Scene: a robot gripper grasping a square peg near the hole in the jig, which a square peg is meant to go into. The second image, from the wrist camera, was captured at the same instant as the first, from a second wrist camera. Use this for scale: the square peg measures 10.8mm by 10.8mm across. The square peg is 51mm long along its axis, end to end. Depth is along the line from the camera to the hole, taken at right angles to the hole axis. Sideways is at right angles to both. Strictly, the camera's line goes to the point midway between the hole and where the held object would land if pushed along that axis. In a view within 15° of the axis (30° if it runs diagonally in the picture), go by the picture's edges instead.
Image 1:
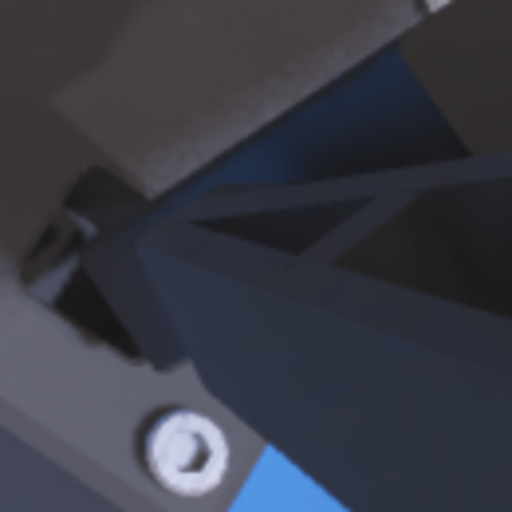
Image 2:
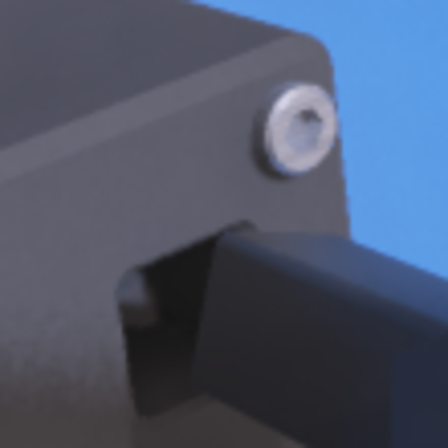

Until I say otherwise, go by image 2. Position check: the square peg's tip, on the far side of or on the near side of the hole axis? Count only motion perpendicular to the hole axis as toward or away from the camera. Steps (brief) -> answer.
Image 2: tip at (268, 312), hole at (197, 326)
Image 1: tip at (176, 275), hole at (117, 259)
Let g be the gap along the axis, d the offset away from image 2's camera, and s the offset downward in image 2
s ≈ -2.9 mm
In image 2 it looks 3.8 mm out along the axis: 0.66 g + 0.75 d + 0.01 s = 3.8
In image 1 it looks 2.9 mm out along the axis: 0.35 g - 0.9 d + 0.26 s = 2.9
Solving: g = 7.2 mm, d = -1.3 mm
So: Near side

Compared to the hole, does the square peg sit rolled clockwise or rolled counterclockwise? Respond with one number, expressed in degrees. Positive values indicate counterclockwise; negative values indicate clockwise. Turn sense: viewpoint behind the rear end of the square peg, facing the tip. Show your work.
Across its tip, its midline runs from (252, 390) to (284, 232)
Matched to the hole, that would run from (277, 384) to (258, 237)
So it's rolled about 23° clockwise
So: -23

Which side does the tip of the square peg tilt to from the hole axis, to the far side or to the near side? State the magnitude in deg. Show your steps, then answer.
If it were straight, the square peg would be seen about 43° from end-on
It's seen about 42° from end-on
Its rear end leans 43 - 42 = 1° to the near side, so its tip points to the far side
So: Far side, 1°
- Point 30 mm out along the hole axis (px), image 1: (268, 167)
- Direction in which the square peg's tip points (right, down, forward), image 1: [-0.15, 0.22, 0.96]
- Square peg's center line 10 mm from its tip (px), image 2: (365, 356)
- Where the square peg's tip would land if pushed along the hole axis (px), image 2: (202, 282)
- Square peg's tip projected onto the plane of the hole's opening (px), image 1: (143, 292)
